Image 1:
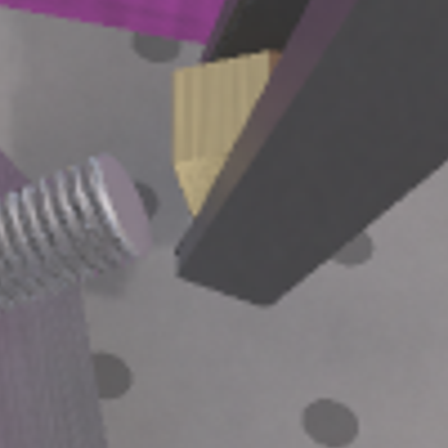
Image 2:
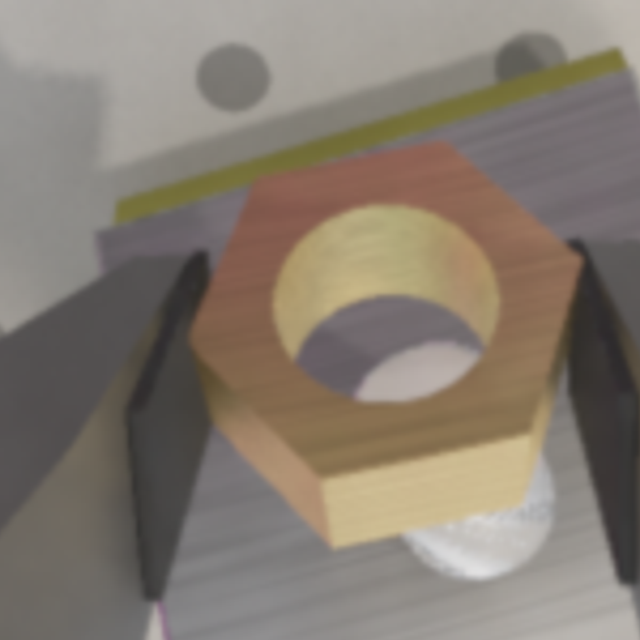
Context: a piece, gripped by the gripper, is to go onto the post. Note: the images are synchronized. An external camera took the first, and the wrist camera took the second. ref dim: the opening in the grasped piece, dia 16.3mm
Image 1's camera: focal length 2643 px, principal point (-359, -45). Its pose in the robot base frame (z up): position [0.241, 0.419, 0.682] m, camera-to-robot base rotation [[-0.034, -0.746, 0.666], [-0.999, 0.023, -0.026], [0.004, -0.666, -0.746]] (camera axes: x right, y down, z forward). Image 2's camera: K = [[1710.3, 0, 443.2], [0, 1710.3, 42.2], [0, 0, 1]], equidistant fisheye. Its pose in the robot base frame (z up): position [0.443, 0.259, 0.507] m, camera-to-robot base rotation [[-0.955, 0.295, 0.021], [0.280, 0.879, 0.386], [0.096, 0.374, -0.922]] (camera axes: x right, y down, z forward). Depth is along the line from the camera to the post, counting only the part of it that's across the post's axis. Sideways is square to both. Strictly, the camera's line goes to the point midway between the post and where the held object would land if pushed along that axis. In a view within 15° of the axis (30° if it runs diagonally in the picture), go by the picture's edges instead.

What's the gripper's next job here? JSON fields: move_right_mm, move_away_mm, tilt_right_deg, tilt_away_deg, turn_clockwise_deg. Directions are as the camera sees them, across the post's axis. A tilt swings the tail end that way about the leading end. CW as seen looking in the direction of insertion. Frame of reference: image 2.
{"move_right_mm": 1.0, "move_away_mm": 0.0, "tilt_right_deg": -12, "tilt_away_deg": -1, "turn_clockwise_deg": 0}
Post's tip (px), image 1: (126, 204)
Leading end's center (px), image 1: (207, 164)
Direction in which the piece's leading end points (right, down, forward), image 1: [-0.85, 0.21, 0.48]
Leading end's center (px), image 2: (392, 383)
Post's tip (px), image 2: (431, 425)
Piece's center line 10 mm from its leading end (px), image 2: (387, 324)
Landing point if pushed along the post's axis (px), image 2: (421, 431)
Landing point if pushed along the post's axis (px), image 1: (124, 198)
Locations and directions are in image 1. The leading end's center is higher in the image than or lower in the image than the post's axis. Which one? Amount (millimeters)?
Higher, 1 mm
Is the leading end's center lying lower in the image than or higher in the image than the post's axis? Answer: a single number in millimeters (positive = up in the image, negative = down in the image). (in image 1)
1
